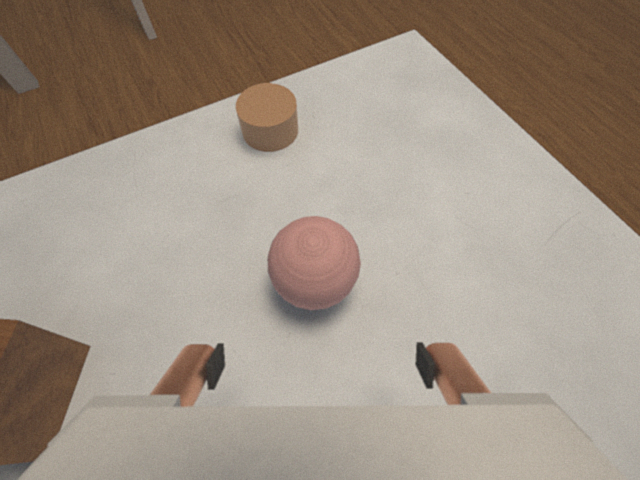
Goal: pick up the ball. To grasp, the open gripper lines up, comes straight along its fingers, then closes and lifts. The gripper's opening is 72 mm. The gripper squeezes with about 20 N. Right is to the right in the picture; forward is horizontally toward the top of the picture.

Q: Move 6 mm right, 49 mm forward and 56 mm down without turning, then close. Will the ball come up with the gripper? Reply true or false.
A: false

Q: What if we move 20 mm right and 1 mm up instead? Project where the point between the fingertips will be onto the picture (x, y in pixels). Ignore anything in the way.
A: [372, 353]

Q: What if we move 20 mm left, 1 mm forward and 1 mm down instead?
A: [268, 350]

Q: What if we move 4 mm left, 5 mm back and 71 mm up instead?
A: [301, 313]

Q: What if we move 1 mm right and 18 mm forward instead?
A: [323, 307]
